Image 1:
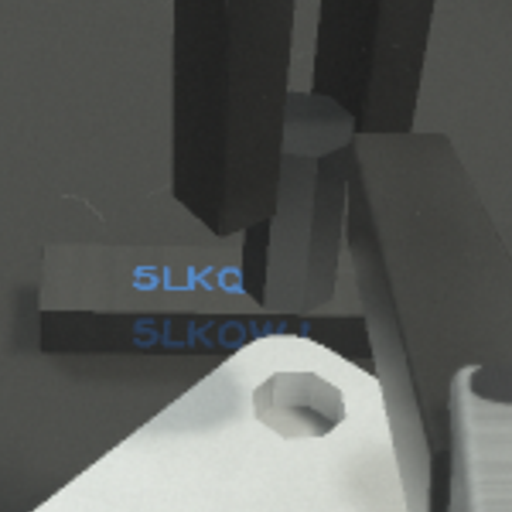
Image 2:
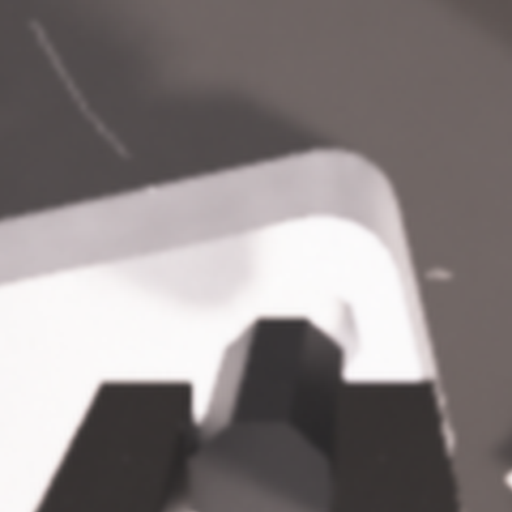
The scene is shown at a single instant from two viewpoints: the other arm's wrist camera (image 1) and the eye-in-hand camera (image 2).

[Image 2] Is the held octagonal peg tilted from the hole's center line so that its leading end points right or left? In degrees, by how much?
Right, 1°
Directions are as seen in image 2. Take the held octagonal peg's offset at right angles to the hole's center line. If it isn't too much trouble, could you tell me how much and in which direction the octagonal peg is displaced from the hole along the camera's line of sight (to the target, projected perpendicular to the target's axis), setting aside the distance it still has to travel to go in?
3.6 mm toward the camera
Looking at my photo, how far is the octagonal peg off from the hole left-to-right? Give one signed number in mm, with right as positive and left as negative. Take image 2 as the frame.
-1.5 mm
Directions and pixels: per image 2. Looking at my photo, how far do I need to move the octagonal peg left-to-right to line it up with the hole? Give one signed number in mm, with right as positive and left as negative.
+1.5 mm
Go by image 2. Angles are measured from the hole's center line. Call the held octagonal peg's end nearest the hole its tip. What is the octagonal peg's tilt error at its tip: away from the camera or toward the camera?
The tip is off by 2° toward the camera.
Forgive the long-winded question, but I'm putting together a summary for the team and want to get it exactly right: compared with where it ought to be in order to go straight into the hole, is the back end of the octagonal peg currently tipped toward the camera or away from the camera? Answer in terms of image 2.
Away
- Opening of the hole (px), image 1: (298, 404)
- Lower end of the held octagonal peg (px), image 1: (288, 279)
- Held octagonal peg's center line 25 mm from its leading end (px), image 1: (301, 141)
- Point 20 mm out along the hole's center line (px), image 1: (309, 302)
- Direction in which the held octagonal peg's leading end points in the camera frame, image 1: [-0.03, 0.77, 0.64]
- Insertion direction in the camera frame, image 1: [-0.04, 0.79, 0.61]
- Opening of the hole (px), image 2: (302, 337)
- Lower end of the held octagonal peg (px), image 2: (284, 372)
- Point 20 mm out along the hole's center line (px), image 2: (294, 400)
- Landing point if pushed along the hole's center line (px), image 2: (294, 305)
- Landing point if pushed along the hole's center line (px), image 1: (277, 391)
